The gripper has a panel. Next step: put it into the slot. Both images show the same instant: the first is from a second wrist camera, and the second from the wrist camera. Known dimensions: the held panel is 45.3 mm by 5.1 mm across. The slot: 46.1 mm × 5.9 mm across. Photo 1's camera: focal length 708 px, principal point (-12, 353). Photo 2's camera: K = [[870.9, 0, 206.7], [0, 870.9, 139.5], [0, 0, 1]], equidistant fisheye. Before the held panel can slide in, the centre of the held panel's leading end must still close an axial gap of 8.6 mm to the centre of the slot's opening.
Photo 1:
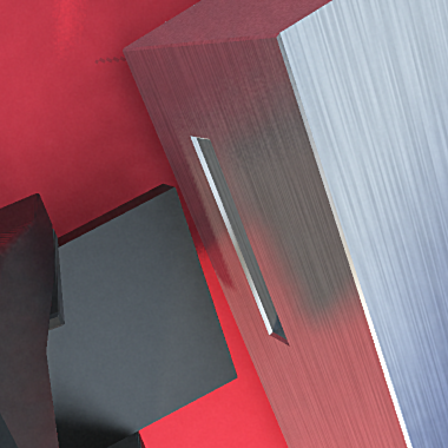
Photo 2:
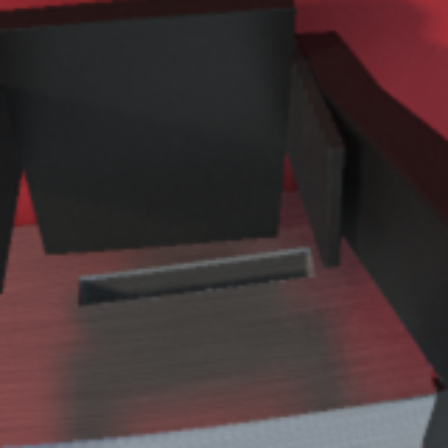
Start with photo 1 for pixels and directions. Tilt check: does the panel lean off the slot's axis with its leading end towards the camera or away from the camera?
Away
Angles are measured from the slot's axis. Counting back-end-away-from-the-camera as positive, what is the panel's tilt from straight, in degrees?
-2 degrees
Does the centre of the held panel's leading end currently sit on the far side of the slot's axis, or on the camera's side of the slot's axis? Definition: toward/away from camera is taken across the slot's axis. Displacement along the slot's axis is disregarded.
Far side
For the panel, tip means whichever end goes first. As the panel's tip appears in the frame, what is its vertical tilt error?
Tip tilted down
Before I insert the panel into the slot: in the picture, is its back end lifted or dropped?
Lifted
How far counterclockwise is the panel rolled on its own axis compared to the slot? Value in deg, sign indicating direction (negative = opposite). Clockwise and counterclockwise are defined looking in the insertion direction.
0
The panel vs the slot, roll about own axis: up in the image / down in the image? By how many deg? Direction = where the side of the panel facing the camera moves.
0 deg
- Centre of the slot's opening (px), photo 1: (242, 246)
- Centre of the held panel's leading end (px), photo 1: (202, 285)
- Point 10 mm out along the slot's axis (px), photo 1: (199, 272)
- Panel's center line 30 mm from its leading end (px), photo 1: (74, 352)
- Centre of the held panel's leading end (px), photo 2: (161, 236)
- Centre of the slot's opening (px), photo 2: (194, 277)
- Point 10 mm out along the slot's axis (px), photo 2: (189, 248)
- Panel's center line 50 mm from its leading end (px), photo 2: (144, 41)
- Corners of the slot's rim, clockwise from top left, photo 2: (80, 279), (306, 249), (311, 274), (81, 303)
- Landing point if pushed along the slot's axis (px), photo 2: (166, 261)
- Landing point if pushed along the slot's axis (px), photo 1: (238, 263)
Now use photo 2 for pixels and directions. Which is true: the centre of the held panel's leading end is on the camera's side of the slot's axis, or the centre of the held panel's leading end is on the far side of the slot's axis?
Far side
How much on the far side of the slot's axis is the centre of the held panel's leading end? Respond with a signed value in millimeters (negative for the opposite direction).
5.2
